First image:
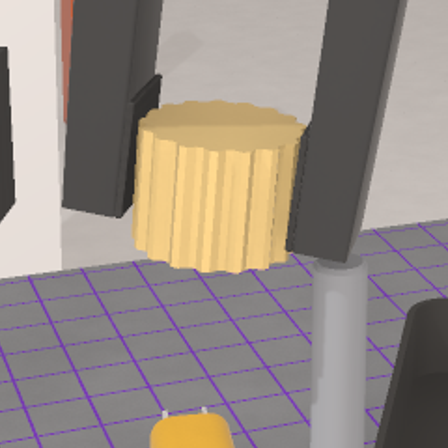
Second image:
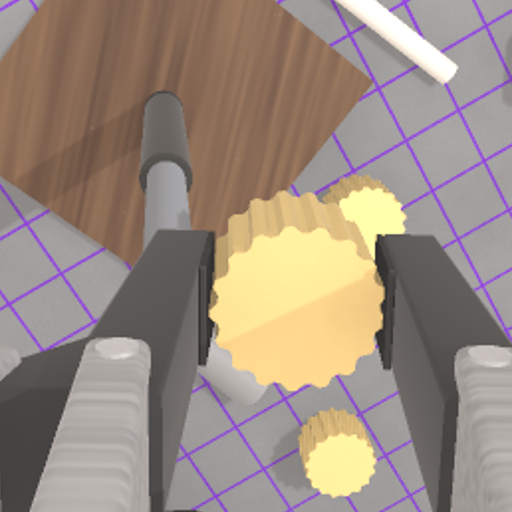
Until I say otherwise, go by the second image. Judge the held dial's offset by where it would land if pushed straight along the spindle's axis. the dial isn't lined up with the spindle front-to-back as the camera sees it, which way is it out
back, away from the camera

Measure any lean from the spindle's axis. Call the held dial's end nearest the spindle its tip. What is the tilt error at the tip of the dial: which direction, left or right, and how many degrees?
Right, 4°

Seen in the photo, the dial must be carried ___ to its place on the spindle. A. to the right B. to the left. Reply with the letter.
B
